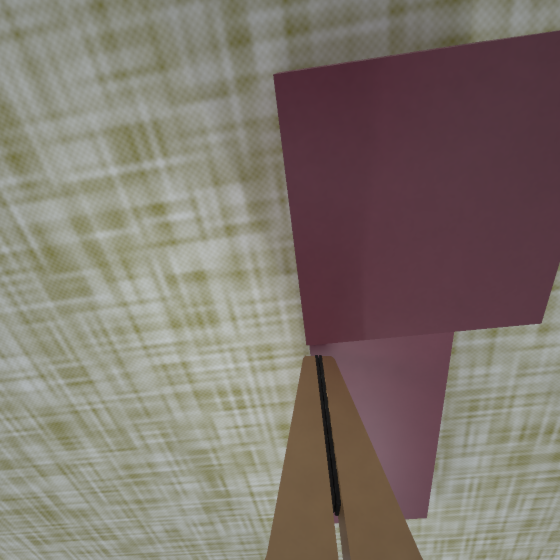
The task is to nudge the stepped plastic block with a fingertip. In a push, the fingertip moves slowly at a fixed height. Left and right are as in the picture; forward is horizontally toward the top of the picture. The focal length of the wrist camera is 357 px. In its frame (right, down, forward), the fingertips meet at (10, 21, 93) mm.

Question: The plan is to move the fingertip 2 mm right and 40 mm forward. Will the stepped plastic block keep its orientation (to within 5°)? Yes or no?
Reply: No

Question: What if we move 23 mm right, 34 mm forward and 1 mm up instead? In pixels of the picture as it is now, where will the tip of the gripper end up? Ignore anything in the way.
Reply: (438, 241)

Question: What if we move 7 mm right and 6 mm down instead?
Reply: (342, 345)
